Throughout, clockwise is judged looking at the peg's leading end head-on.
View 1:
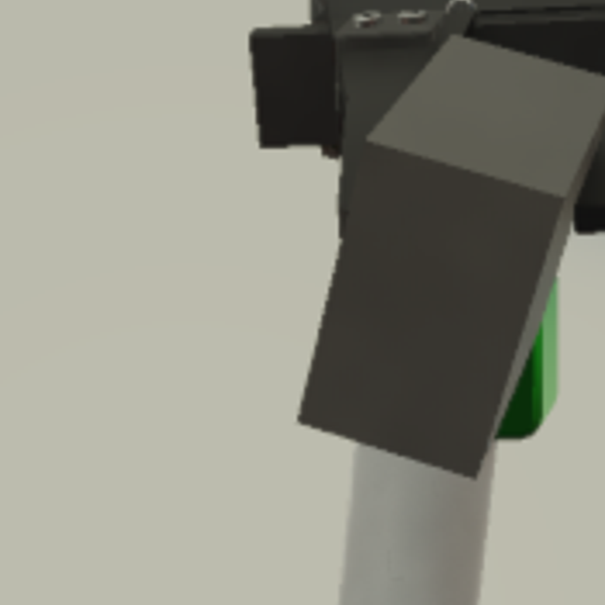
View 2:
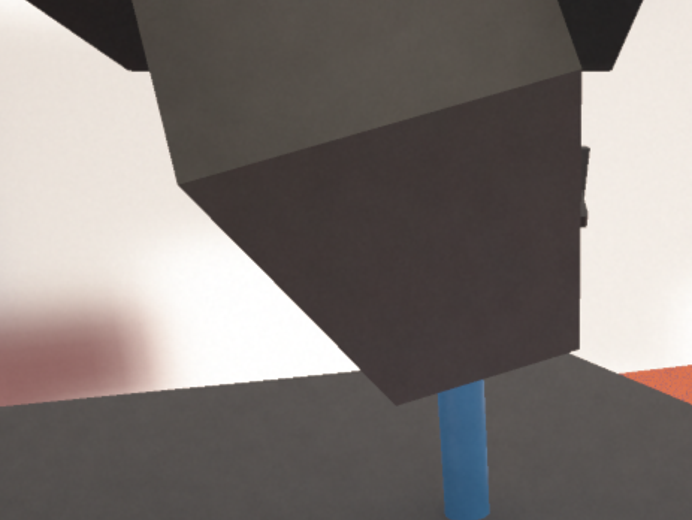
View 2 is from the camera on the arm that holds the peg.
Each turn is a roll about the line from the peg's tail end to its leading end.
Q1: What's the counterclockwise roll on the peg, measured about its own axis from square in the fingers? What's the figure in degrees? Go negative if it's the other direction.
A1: -18
